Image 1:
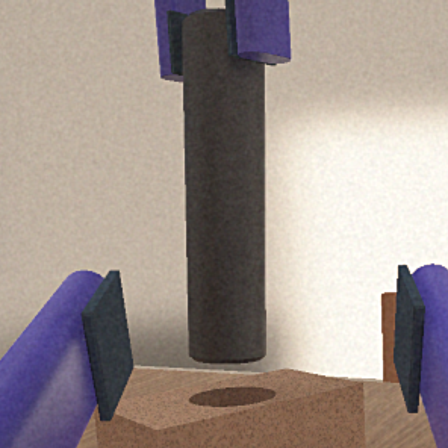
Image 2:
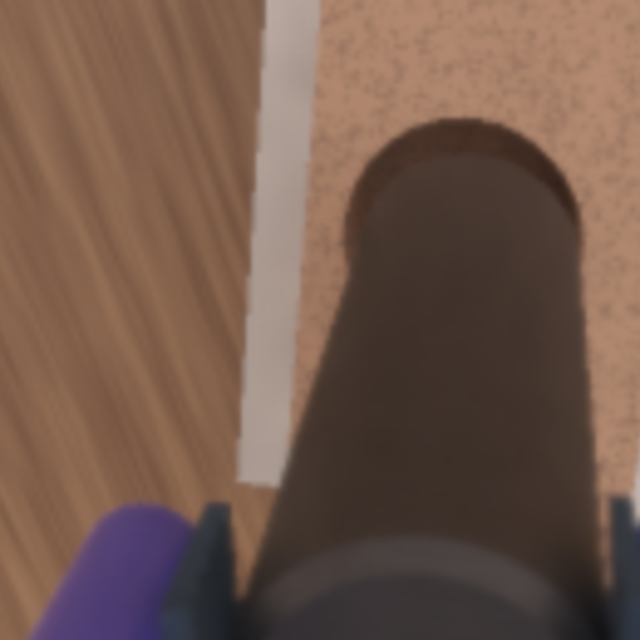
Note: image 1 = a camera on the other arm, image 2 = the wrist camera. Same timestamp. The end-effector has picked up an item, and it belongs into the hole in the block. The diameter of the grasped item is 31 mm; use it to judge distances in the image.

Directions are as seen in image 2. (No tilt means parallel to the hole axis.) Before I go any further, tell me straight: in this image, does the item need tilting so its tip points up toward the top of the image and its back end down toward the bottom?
No
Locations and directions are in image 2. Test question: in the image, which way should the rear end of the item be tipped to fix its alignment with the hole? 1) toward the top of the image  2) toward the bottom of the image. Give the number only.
1
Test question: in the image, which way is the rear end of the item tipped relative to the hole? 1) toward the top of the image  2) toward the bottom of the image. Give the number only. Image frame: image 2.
2
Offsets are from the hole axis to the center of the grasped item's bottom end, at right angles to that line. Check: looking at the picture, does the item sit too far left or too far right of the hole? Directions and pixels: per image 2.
Too far right
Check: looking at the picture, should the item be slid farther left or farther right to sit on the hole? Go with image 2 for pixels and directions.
Farther left
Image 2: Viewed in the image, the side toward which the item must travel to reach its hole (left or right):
Left
